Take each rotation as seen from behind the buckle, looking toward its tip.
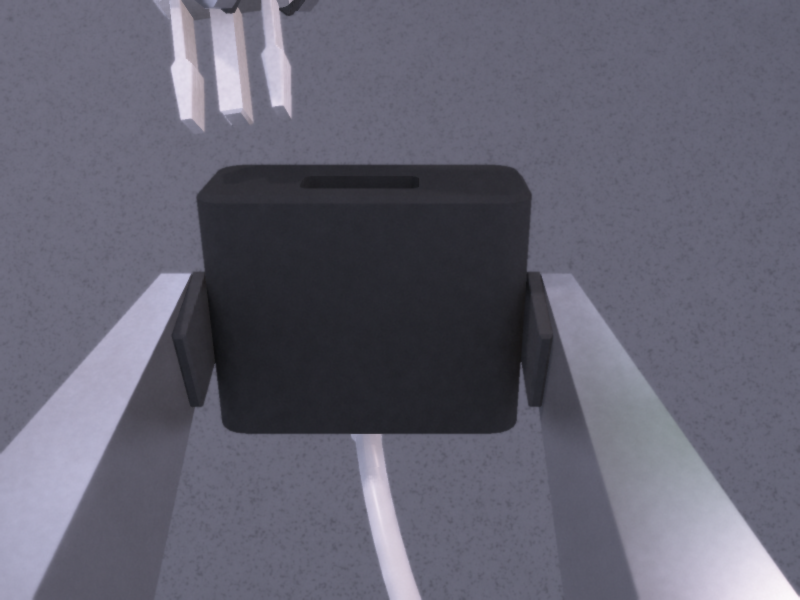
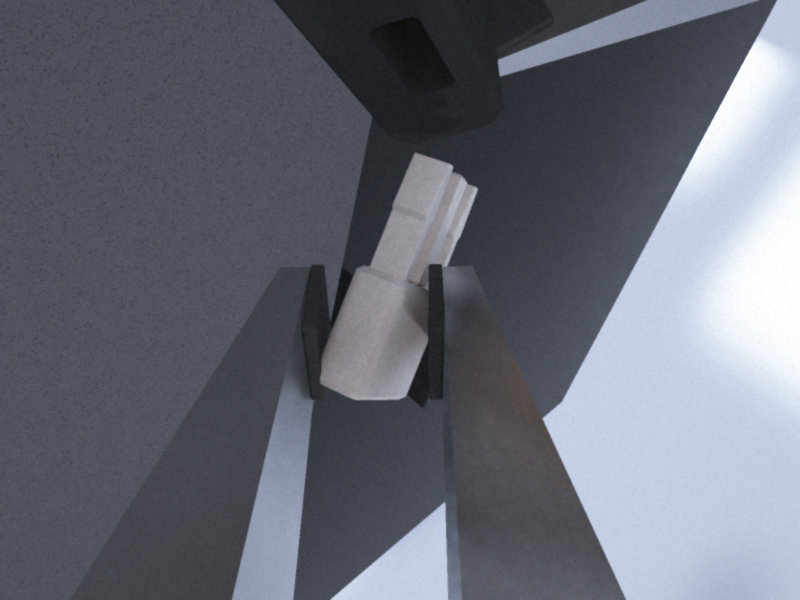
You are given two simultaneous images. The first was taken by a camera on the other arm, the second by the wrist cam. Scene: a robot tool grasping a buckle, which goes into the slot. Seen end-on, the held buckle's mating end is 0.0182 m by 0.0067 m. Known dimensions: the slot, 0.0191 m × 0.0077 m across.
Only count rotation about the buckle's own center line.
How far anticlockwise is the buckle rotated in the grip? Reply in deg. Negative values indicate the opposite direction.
22
